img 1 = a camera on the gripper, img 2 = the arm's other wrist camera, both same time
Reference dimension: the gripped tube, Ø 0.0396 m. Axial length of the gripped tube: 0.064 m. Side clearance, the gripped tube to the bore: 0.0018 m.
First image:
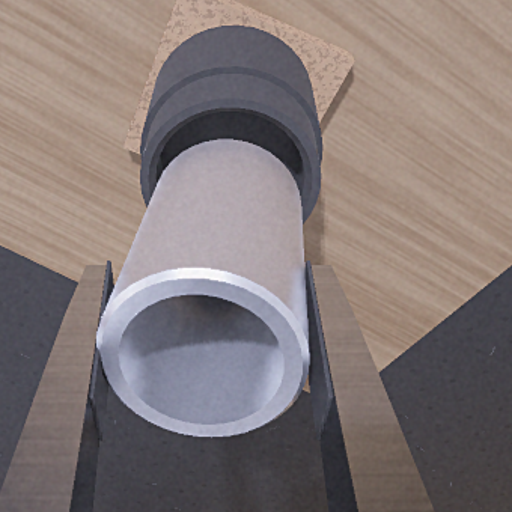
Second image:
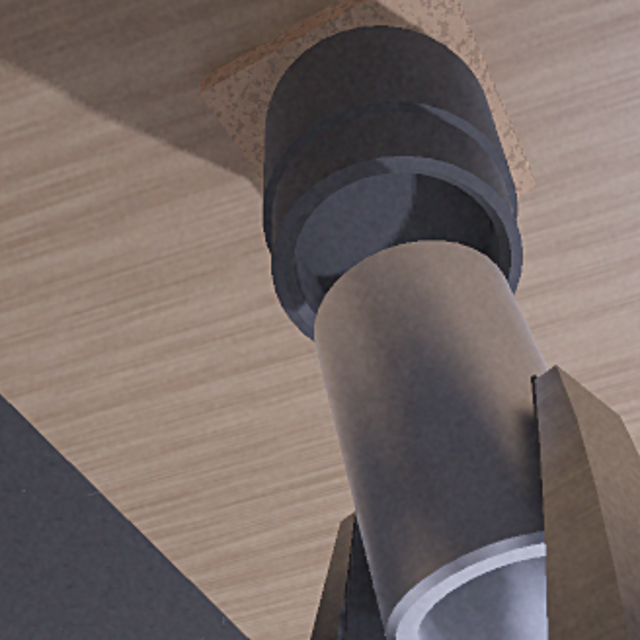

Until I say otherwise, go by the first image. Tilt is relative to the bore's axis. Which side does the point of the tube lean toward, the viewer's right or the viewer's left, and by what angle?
The viewer's right, 3°

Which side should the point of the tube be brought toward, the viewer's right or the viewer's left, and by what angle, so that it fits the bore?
The viewer's left, 3°

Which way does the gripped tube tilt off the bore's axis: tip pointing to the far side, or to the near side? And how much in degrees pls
8 deg to the far side

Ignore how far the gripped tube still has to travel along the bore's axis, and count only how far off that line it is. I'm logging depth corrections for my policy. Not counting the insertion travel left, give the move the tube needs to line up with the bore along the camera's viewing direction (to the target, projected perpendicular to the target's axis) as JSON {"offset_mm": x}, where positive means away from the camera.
{"offset_mm": 1.5}

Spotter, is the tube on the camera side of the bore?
Yes

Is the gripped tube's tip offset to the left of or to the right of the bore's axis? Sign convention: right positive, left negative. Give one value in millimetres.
-0.6

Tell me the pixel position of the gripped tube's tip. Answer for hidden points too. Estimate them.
[226, 210]

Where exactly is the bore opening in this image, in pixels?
[229, 184]

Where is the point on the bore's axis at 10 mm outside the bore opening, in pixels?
[229, 203]

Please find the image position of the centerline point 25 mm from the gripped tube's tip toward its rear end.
[218, 256]

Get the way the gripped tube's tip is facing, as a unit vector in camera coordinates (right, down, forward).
[0.12, -0.53, 0.84]

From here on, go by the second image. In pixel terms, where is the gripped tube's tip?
[414, 324]

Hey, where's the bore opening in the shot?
[399, 272]

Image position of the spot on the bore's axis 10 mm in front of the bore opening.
[404, 303]

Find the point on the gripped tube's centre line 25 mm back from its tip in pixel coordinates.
[447, 418]

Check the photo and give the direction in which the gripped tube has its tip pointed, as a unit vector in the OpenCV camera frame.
[-0.27, -0.77, 0.58]

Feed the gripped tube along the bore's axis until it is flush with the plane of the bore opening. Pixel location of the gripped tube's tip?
[406, 274]

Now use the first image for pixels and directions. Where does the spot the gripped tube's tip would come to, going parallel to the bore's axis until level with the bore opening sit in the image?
[227, 179]

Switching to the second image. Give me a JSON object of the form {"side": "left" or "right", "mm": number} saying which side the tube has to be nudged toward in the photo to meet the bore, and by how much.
{"side": "left", "mm": 1.4}
